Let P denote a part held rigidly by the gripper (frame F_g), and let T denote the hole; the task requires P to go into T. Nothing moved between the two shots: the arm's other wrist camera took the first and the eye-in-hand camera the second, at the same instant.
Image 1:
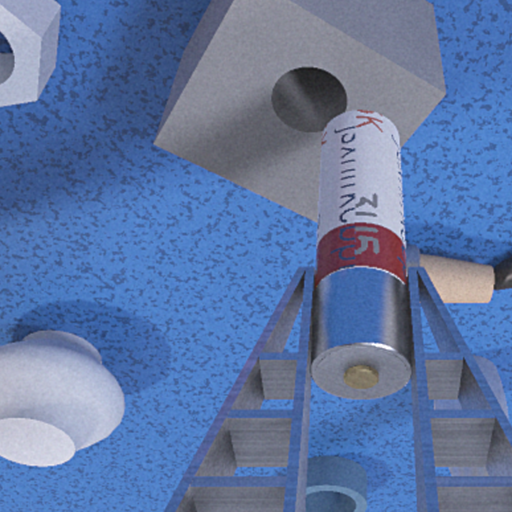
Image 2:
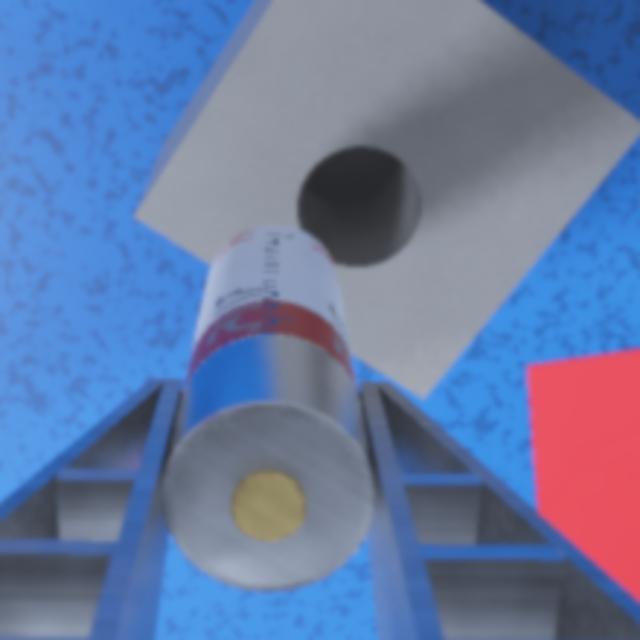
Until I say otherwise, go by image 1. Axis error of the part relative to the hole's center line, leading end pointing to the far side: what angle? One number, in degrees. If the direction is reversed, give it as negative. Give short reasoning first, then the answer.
If it were straight, the part would be seen about 35° from end-on
It's seen about 39° from end-on
Its back end leans 39 - 35 = 4° to the far side, so its leading end points to the near side
Answer: -4

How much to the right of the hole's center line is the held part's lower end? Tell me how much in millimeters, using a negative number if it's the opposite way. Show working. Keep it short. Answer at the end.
Leading end at (360, 140), hole at (309, 100)
Gap along the axis ≈ 24.3 mm
Pushed straight in, it lands at (360, 85)
Its miss has a component of 50.3 px right
Scale that way ≈ 3.86 px/mm
Offset = 50.3 / 3.86 = 13.0 mm
Answer: +13.0

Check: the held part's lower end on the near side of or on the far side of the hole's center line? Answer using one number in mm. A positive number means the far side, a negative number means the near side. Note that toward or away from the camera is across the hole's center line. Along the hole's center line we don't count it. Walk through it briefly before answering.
Image 1: leading end at (360, 140), hole at (309, 100)
Image 2: leading end at (273, 288), hole at (359, 208)
Let g be the gap along the axis, d the offset away from image 1's camera, and s the offset to the right in image 1
s ≈ 13.1 mm
In image 1 it looks 7.9 mm out along the axis: 0.54 g + 0.84 d - 0.05 s = 7.9
In image 2 it looks 8.0 mm out along the axis: 0.29 g - 0.91 d - 0.31 s = 8.0
Solving: g = 24.4 mm, d = -5.5 mm
Answer: -5.5
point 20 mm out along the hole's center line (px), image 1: (305, 145)
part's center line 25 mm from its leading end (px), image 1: (360, 215)
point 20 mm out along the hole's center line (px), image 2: (368, 248)
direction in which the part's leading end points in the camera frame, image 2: [-0.01, -0.36, 0.93]
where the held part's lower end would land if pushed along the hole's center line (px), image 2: (274, 234)

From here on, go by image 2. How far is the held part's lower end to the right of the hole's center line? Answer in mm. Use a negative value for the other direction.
-13.9

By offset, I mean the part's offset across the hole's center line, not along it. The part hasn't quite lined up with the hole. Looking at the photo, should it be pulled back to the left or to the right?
It should be pulled back to the right.
